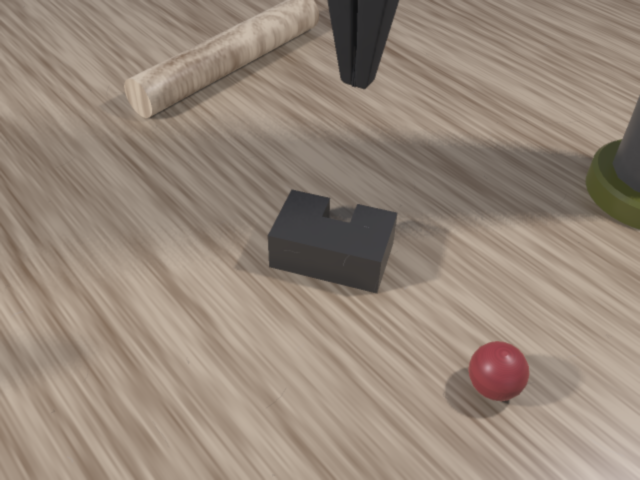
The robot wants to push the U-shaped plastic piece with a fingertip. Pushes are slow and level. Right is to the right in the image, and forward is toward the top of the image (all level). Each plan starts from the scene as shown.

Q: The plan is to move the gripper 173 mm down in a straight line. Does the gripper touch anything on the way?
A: Yes

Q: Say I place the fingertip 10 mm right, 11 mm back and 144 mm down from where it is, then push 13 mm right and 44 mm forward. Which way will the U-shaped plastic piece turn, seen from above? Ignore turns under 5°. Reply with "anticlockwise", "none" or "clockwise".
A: anticlockwise

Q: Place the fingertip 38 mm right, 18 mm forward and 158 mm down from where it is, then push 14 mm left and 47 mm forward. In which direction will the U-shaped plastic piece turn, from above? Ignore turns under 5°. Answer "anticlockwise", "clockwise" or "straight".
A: anticlockwise

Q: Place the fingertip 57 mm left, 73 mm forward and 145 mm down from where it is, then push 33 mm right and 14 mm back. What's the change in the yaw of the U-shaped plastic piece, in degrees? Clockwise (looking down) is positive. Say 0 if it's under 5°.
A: 0

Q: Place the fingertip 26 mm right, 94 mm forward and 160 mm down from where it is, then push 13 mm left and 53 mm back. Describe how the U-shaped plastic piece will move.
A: It slides, and turns clockwise by about 40° (seen from above).

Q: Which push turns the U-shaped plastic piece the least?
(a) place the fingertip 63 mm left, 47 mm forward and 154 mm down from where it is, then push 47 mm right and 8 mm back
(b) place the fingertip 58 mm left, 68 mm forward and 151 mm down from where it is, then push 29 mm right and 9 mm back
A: (b)

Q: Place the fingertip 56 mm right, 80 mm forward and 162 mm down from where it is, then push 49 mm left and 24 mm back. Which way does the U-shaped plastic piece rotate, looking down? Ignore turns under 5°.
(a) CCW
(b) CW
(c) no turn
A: b

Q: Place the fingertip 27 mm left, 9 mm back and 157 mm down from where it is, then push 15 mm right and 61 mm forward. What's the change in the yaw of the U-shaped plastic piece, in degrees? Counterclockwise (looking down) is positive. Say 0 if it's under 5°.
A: -15

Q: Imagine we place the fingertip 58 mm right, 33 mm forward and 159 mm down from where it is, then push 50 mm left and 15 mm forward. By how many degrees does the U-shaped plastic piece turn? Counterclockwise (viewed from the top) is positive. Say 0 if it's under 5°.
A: 0

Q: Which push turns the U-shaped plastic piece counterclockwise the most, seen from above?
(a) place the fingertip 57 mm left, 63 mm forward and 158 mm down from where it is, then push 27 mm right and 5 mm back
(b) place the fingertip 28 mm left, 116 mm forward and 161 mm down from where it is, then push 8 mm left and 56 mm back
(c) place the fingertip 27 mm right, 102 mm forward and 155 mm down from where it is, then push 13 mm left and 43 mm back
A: (b)

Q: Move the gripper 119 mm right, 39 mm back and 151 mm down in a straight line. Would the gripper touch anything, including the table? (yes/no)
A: no

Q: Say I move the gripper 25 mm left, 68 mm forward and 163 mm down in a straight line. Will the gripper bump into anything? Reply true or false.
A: true
